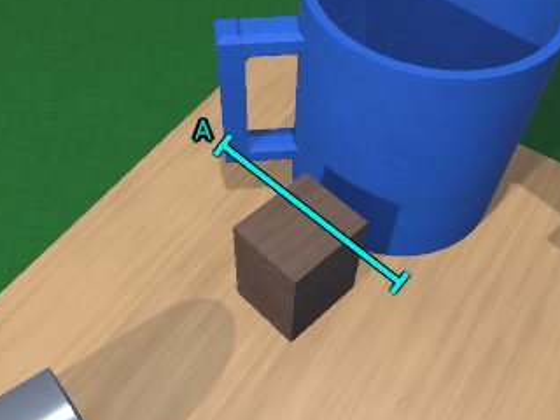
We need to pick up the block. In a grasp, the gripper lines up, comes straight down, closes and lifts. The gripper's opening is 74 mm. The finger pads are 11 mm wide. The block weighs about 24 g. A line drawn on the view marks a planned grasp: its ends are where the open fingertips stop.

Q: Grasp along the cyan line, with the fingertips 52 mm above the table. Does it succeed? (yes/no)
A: no
